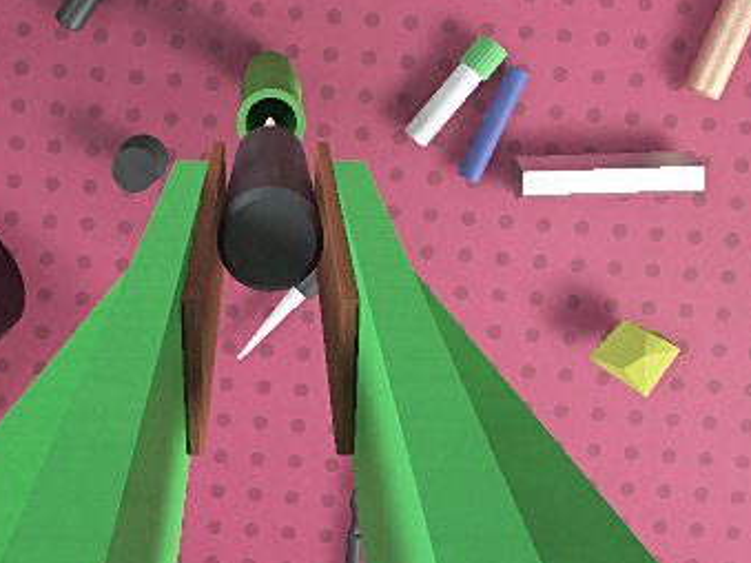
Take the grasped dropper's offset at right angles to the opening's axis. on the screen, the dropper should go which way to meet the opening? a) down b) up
a
